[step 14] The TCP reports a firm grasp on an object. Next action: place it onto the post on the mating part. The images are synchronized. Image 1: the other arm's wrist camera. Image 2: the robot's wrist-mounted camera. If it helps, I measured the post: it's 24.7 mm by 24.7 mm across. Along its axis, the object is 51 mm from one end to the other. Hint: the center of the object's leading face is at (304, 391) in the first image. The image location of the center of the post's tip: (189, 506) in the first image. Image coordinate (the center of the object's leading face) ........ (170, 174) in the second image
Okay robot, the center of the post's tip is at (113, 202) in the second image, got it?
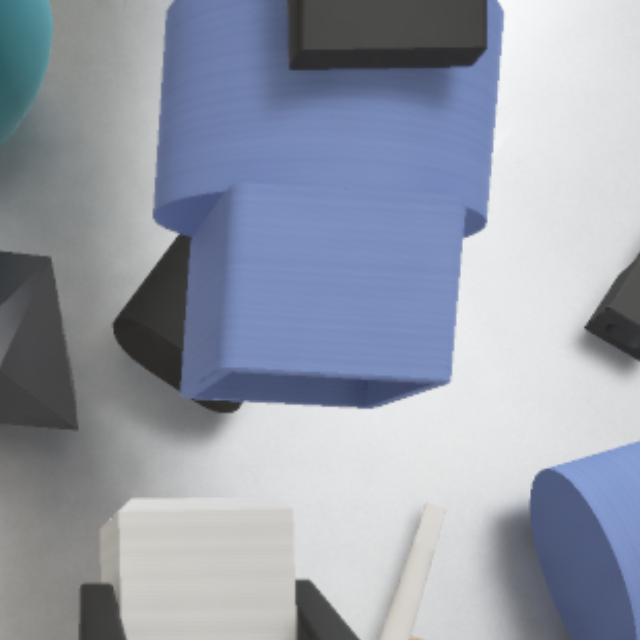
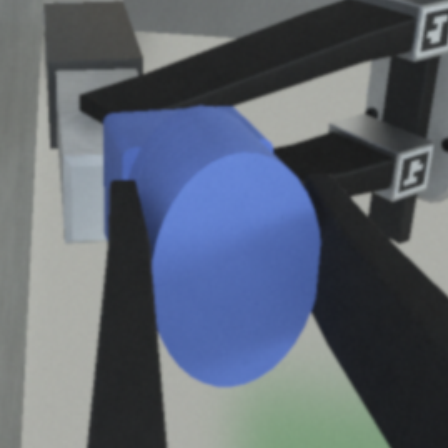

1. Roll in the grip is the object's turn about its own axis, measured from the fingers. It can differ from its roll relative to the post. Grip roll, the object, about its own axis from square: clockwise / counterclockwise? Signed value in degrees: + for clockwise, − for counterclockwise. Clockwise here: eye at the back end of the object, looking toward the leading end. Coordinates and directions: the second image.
-0.2

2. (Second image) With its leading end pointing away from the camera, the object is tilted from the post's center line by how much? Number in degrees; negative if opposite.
3.0

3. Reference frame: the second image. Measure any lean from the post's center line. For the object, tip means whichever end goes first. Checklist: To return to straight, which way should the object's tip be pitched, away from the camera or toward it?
The tip should be pitched 3.0° toward the camera.

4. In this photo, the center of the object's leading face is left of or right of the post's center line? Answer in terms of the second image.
Right

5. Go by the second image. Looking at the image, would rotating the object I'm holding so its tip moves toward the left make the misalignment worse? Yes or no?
Yes

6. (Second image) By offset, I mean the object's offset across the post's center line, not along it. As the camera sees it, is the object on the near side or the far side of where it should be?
the near side

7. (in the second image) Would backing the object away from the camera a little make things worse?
No
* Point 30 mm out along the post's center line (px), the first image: (185, 310)
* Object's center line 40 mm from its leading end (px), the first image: (325, 102)
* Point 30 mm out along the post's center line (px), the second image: (125, 264)
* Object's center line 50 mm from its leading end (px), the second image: (234, 273)
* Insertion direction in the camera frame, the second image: [-0.03, -0.44, 0.90]
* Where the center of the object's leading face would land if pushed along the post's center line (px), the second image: (161, 148)
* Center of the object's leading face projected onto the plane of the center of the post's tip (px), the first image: (306, 494)

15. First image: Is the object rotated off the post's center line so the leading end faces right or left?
Left

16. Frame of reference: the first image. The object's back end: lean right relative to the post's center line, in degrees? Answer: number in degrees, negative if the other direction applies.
5.4
